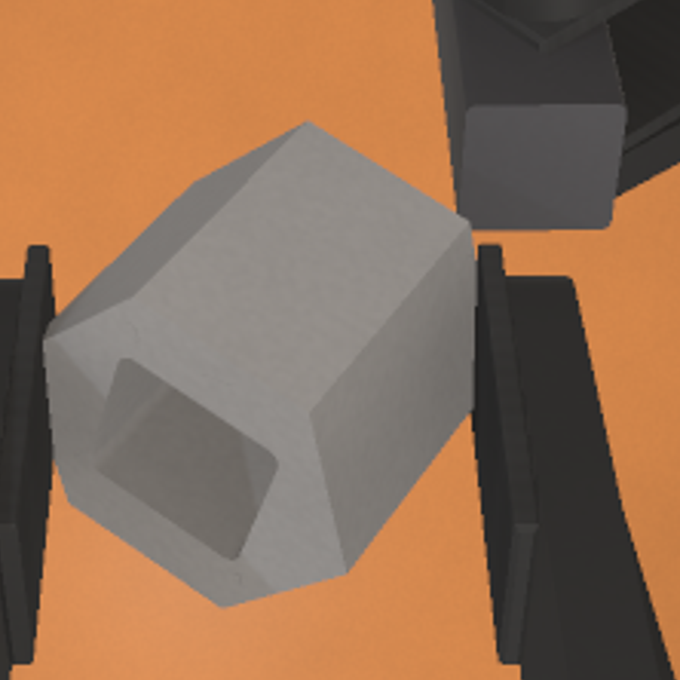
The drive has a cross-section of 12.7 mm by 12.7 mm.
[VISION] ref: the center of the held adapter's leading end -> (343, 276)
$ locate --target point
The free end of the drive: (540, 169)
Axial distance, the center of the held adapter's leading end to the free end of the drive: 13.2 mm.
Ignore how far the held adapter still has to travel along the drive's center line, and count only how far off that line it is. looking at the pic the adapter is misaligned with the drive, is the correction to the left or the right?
to the right
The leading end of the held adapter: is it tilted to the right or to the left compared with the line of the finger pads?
right
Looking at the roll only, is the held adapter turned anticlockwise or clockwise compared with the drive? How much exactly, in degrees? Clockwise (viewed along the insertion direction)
clockwise, 17°
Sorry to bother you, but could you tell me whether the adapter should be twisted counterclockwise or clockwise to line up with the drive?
Counterclockwise
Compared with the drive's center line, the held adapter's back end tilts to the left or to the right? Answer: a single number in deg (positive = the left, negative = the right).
30
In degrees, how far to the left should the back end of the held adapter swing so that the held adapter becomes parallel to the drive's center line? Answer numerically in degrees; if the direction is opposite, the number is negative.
-30
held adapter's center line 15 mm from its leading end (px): (241, 391)
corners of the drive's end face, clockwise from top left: (466, 105), (628, 104), (610, 230), (456, 230)
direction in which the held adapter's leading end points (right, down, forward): [0.52, -0.58, 0.63]
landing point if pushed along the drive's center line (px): (338, 171)
